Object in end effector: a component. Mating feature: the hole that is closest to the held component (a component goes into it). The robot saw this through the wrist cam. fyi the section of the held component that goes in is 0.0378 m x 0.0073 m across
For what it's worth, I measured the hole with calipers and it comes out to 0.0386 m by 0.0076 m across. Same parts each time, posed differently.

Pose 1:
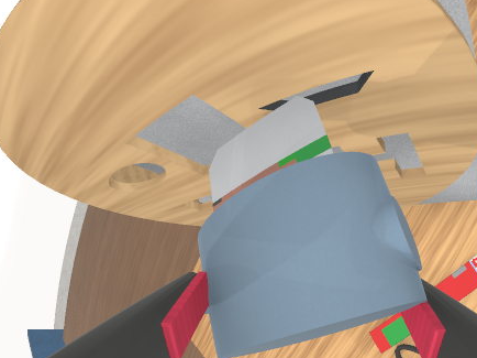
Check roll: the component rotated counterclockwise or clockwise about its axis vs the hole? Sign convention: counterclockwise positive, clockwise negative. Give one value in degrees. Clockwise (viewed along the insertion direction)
-1
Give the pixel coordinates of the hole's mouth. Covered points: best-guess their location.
[317, 95]
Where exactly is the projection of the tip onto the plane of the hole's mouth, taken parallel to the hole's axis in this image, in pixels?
[263, 104]

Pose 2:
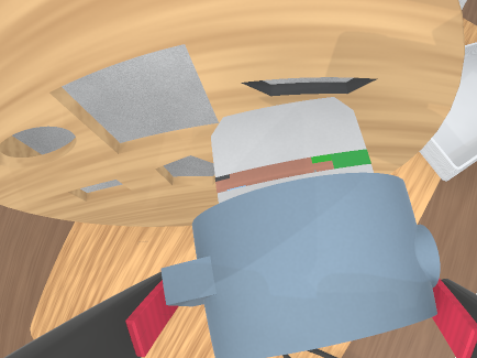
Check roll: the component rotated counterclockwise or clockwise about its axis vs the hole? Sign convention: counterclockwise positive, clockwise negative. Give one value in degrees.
0
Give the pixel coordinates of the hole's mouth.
[309, 86]
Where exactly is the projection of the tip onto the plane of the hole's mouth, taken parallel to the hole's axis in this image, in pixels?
[279, 88]

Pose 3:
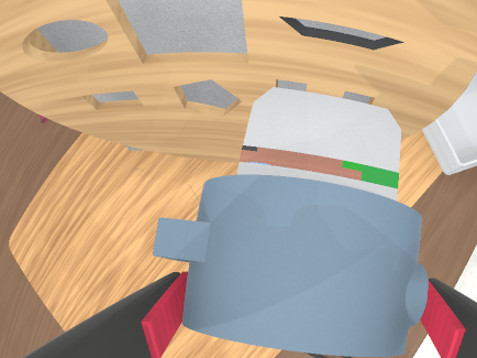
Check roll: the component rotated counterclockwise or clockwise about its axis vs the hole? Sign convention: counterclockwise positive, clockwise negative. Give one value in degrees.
0
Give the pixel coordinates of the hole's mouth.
[340, 34]
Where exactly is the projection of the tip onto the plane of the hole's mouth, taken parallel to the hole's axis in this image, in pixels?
[340, 34]

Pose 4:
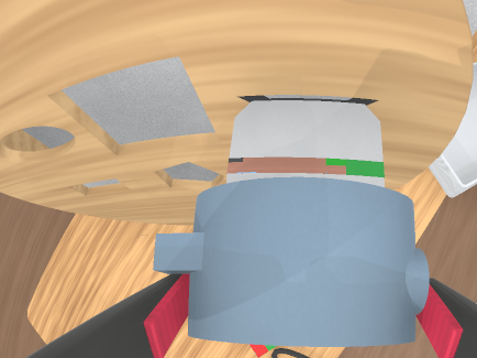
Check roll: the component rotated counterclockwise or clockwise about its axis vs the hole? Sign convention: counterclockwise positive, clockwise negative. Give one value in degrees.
0
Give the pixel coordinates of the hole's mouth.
[308, 103]
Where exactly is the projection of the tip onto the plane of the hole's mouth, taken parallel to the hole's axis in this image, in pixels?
[308, 103]

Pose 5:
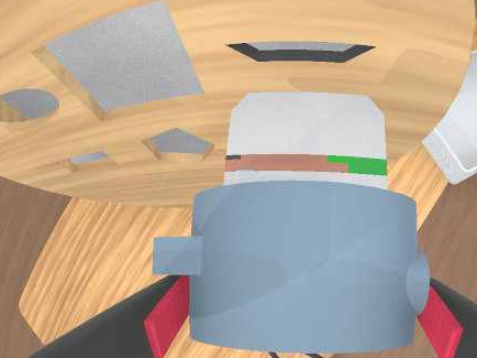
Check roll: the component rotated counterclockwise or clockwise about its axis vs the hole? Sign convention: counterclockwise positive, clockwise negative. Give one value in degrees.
0
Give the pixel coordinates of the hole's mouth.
[300, 51]
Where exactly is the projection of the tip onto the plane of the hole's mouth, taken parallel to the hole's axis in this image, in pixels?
[309, 70]

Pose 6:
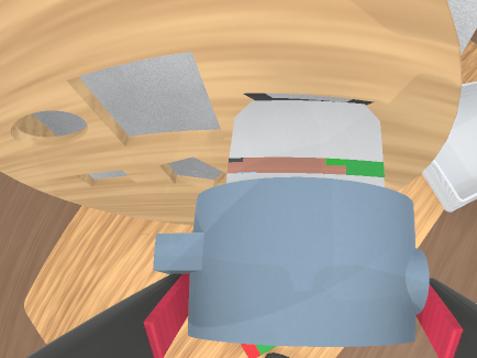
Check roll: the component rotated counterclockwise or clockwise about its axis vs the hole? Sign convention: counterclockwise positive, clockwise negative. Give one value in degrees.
+1
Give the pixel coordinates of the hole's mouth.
[307, 103]
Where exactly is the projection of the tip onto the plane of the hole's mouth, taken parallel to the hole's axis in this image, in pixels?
[309, 92]

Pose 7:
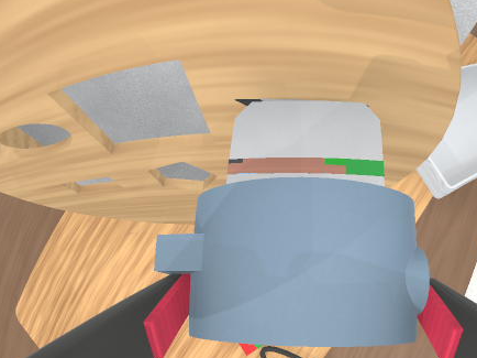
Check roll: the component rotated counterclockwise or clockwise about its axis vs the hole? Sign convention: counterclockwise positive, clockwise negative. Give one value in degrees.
+4
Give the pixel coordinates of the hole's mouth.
[301, 107]
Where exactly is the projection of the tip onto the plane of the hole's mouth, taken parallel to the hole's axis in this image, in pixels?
[308, 100]

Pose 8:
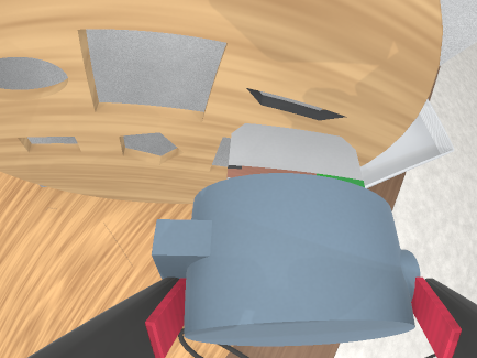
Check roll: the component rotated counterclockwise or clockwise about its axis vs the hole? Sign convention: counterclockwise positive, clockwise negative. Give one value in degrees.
+10
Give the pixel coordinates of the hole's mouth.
[295, 107]
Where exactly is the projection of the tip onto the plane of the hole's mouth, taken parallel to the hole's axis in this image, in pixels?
[294, 95]
